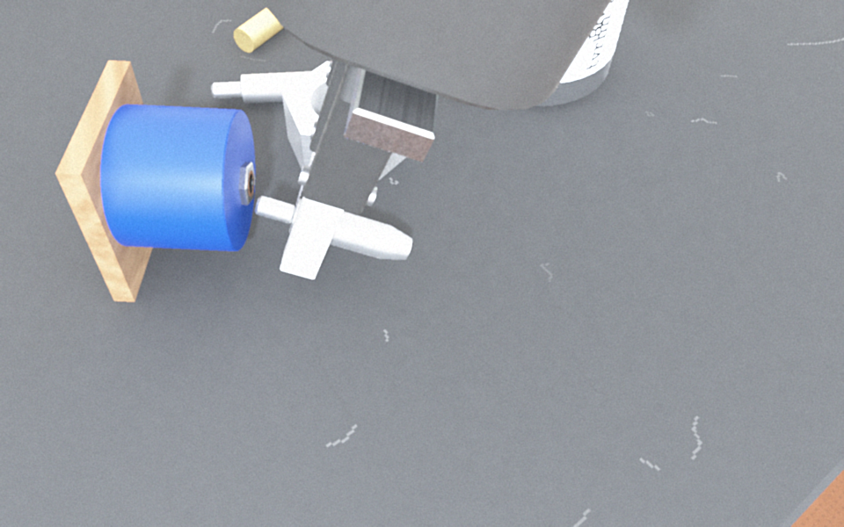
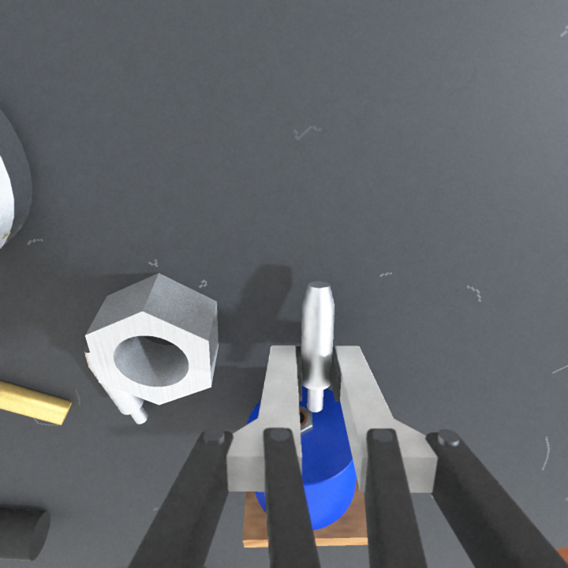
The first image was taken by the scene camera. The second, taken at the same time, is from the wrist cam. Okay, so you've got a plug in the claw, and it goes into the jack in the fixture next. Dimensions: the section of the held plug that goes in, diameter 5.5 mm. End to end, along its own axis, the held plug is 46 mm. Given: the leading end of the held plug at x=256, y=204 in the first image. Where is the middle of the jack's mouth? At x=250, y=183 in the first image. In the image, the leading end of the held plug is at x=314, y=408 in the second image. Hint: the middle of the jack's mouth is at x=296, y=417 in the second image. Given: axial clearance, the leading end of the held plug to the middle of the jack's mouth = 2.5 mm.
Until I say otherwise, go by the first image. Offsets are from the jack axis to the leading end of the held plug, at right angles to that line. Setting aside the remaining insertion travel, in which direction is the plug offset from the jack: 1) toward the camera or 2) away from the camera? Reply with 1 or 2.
1
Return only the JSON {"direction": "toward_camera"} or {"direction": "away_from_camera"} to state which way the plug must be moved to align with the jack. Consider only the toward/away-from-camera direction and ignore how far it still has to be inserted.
{"direction": "away_from_camera"}
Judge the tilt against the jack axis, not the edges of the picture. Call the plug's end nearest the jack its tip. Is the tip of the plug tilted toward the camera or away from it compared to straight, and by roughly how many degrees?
Toward the camera, 11°
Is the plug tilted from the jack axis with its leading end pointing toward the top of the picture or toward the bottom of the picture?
Up
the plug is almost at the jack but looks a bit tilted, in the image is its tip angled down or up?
its tip is angled up.
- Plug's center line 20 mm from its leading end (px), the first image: x=324, y=224
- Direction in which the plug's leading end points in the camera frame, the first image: [-0.94, -0.27, -0.22]
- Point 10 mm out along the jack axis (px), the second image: x=295, y=399
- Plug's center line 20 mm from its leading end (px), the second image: x=316, y=357
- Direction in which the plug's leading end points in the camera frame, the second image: [-0.01, 0.95, 0.32]
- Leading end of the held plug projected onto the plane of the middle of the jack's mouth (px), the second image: x=314, y=413
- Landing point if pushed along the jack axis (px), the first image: x=247, y=203
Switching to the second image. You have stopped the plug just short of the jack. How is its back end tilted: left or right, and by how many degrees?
Right, 2°
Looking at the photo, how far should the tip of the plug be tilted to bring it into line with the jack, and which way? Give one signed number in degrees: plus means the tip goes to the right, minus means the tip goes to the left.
2°
